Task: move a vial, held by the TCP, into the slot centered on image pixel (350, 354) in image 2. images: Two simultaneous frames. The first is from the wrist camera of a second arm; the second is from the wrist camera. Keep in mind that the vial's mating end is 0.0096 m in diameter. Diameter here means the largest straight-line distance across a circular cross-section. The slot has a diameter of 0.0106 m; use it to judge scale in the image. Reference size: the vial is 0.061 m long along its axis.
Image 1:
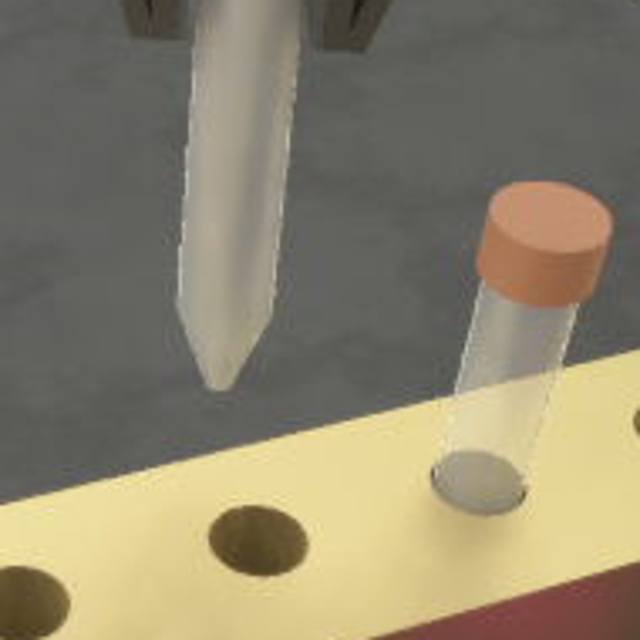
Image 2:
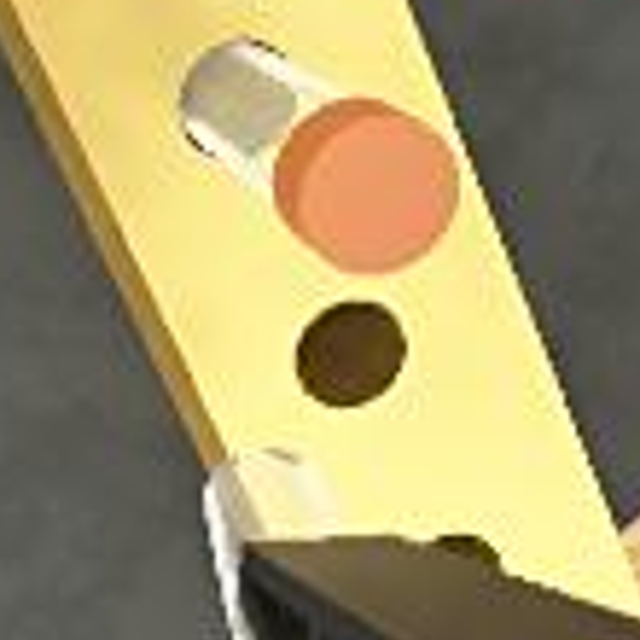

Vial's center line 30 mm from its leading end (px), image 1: (242, 103)
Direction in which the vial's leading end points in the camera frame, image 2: [0.09, -0.39, 0.92]
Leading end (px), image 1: (217, 385)
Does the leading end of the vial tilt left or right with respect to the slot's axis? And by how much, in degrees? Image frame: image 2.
Right, 11 degrees
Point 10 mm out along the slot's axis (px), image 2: (390, 391)
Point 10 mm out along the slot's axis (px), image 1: (269, 469)
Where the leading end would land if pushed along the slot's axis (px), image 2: (219, 418)
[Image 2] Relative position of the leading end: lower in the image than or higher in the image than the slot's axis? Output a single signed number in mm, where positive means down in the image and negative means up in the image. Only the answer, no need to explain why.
6
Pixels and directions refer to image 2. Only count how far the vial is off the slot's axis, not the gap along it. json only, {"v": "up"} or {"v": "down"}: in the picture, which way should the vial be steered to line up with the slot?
{"v": "up"}
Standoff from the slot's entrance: 10 mm
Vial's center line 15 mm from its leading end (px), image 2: (273, 533)
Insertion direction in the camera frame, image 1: [-0.07, 0.68, 0.73]
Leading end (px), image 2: (252, 460)
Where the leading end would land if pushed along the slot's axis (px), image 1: (209, 458)
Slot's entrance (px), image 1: (258, 540)
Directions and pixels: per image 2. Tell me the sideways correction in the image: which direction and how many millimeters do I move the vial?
Right, 12 mm
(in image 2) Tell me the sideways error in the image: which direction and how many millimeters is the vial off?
Left, 12 mm
